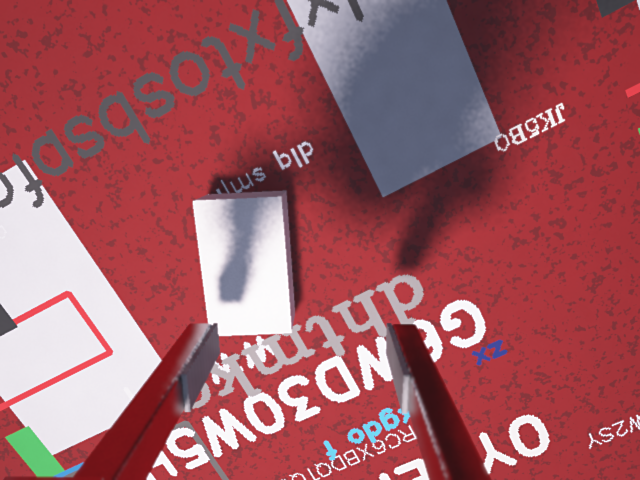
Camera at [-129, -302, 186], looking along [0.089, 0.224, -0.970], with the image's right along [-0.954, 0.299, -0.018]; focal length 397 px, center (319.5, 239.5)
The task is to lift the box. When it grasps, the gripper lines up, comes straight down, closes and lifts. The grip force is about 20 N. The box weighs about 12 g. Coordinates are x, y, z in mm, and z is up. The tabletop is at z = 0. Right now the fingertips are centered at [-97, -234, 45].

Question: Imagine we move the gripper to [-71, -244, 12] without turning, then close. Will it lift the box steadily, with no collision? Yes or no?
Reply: Yes
